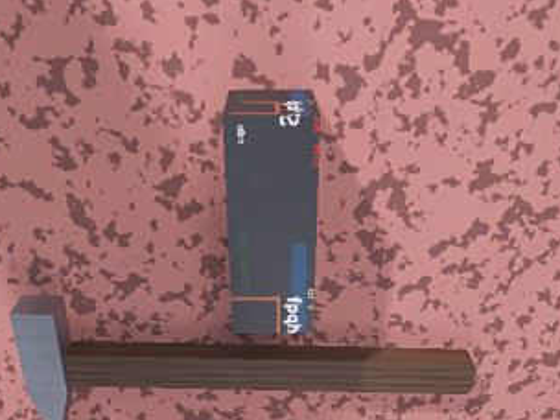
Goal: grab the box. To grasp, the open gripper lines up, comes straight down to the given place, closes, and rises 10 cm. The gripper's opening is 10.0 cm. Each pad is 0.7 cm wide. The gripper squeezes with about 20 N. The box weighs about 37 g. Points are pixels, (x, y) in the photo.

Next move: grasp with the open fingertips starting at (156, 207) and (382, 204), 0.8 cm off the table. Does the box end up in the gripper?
Yes
